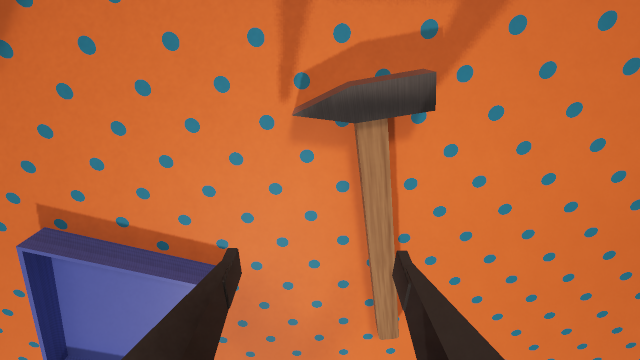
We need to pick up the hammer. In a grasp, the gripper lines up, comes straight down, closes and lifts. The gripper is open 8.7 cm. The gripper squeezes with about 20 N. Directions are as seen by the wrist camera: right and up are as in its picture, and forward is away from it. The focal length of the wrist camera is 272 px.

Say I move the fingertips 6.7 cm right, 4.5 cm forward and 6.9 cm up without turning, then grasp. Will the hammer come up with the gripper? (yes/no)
yes

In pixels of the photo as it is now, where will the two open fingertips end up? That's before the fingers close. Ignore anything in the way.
(349, 148) and (468, 150)

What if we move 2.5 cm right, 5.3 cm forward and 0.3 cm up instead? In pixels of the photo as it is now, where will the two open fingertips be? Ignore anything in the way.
(293, 236) and (407, 238)

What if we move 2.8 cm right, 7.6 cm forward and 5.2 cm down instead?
(300, 295) and (402, 296)

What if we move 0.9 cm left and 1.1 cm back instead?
(216, 267) and (382, 269)

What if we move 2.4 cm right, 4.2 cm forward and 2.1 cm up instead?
(291, 214) and (412, 216)
